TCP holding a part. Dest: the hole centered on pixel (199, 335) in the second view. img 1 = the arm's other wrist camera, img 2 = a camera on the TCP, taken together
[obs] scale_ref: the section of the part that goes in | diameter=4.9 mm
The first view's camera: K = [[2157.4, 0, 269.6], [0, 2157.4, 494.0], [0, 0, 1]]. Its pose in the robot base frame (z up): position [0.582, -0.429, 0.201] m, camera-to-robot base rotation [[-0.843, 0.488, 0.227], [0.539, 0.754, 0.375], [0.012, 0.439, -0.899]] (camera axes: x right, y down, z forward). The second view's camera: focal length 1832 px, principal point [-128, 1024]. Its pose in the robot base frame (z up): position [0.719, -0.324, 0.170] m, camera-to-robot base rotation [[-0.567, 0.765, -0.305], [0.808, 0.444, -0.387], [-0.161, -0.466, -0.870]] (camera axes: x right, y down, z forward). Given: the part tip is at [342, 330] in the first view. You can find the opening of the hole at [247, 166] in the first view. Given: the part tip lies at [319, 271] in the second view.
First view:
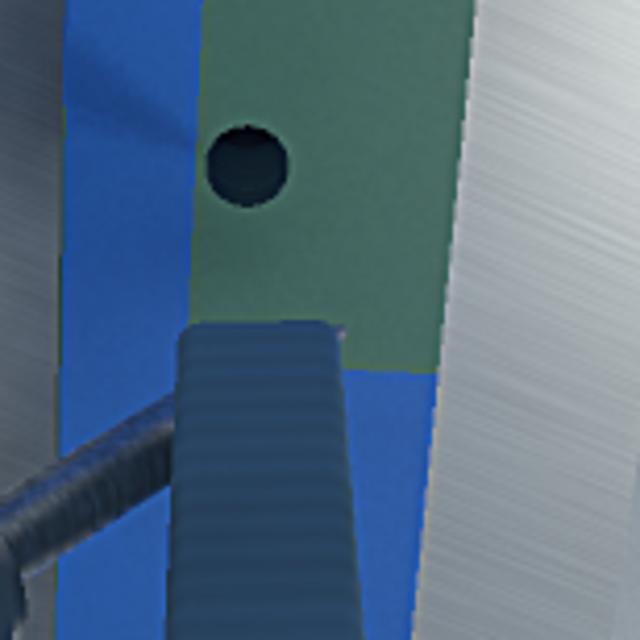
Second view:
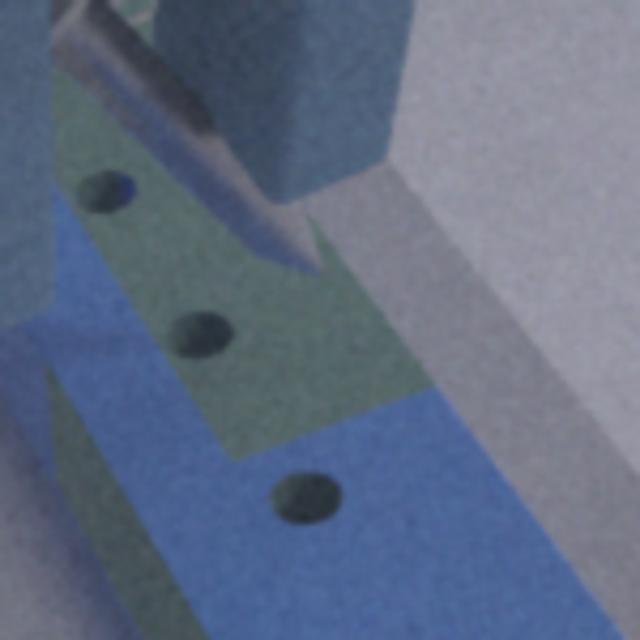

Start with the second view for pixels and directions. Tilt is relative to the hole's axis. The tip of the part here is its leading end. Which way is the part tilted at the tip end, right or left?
Right

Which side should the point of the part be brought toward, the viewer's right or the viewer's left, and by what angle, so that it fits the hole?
The viewer's left, 29°

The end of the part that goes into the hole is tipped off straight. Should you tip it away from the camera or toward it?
toward

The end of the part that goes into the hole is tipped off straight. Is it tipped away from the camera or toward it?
away

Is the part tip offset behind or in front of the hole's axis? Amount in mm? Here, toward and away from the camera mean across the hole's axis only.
in front, 4 mm

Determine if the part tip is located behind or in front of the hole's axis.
in front

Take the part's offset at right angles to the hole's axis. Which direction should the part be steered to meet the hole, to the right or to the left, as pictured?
It should be steered to the left.

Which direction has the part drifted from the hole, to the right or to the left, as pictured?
It has drifted to the right.

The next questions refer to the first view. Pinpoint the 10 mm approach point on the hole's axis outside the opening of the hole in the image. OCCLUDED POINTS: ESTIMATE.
[247, 211]

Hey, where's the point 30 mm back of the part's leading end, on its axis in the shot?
[72, 499]

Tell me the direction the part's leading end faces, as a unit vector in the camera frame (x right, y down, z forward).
[0.55, -0.38, 0.74]

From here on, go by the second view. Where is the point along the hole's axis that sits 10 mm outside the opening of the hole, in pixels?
[198, 240]

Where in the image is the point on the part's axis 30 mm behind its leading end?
[123, 73]

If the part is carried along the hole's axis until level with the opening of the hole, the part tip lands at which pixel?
[313, 366]

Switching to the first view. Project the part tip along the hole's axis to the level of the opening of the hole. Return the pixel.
[336, 280]
